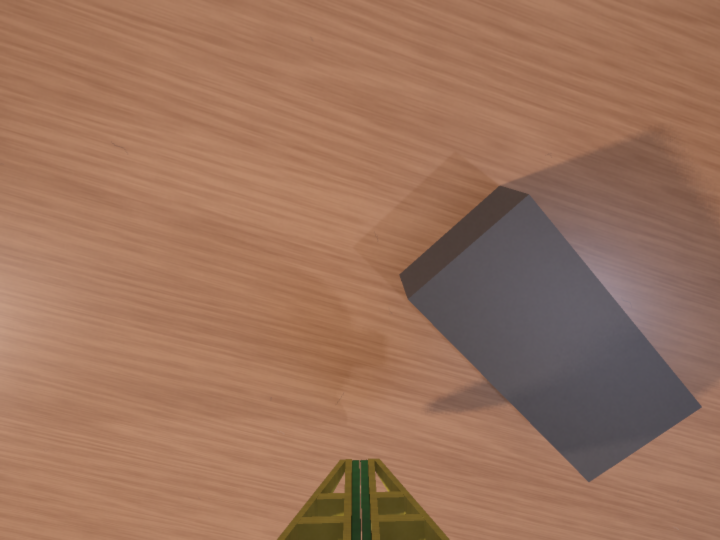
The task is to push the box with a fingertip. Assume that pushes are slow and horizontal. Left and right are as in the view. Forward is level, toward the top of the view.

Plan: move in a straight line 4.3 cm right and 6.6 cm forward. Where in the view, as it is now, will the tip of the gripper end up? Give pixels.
[521, 262]

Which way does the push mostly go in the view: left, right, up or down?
up

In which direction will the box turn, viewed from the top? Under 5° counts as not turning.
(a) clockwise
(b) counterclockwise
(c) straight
a

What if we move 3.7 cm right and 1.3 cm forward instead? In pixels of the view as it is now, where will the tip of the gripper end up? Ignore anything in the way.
[481, 428]
